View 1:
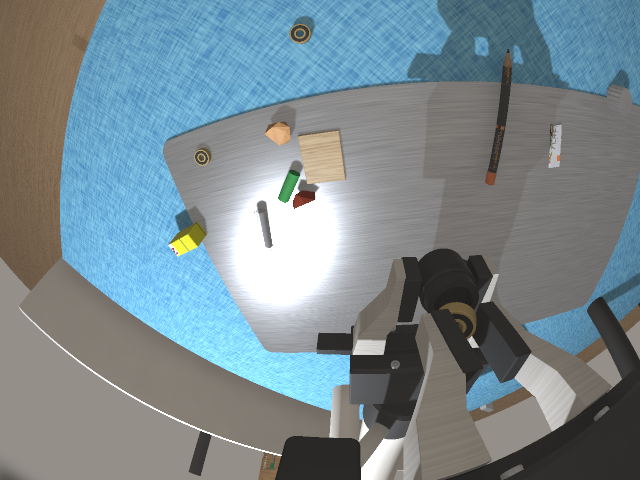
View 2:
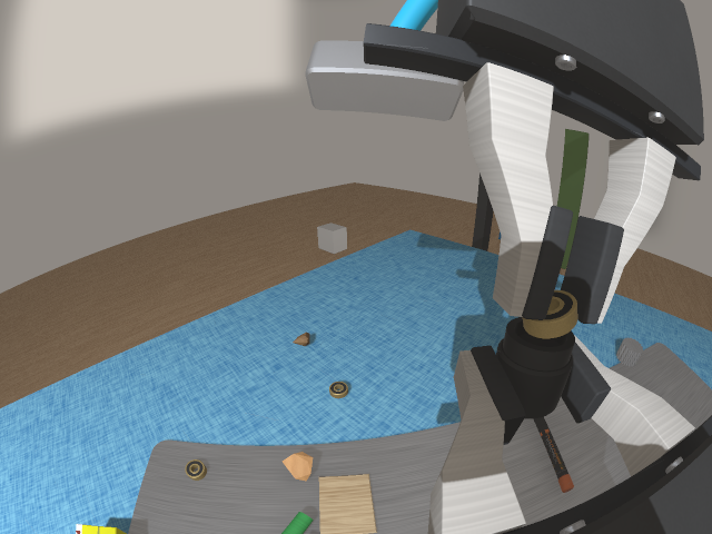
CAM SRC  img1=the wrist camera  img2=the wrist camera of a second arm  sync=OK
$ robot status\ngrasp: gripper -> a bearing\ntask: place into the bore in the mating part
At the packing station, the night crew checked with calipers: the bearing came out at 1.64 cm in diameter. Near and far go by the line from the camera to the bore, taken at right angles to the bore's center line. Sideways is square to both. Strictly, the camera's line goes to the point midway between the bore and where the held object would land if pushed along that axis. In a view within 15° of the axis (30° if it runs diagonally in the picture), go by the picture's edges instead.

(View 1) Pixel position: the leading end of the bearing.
(455, 318)

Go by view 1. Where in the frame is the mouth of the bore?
(453, 304)

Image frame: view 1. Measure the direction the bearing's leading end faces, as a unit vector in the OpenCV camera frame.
[0.45, -0.42, 0.79]

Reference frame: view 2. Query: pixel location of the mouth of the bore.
(541, 332)

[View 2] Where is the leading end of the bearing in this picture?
(550, 320)

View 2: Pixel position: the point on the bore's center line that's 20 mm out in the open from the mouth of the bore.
(553, 266)

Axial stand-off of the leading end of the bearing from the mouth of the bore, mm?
5.4 mm

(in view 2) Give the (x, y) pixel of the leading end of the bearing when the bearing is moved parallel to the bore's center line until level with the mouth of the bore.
(546, 337)

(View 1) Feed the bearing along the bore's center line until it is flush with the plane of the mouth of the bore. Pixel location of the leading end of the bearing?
(452, 309)

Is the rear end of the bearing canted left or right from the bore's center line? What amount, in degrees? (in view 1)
left, 18°

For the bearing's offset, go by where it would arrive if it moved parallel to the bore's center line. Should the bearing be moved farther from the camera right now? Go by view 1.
No

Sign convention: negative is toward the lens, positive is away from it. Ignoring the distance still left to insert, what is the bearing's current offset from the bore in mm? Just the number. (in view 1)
2.6

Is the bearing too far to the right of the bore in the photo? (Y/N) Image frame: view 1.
N

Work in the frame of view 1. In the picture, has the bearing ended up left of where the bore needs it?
Yes

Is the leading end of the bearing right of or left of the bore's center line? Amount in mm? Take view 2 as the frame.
right, 1.9 mm

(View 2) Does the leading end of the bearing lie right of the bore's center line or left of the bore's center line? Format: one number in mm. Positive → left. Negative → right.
-1.9
